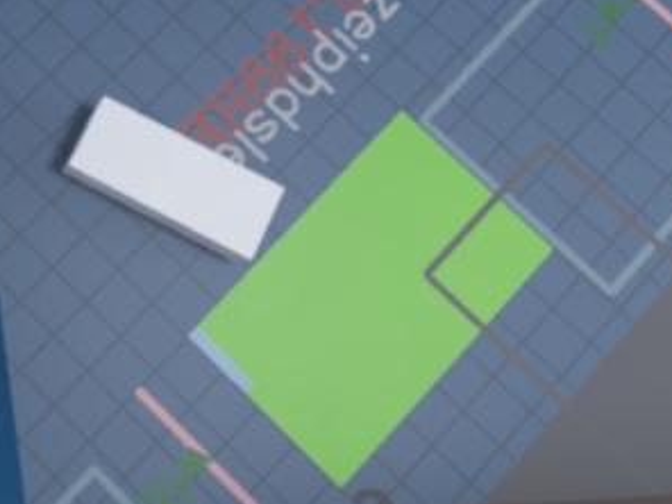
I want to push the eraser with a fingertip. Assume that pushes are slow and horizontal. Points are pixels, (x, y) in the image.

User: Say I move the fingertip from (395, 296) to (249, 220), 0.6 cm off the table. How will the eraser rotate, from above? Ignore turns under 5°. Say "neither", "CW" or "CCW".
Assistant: neither
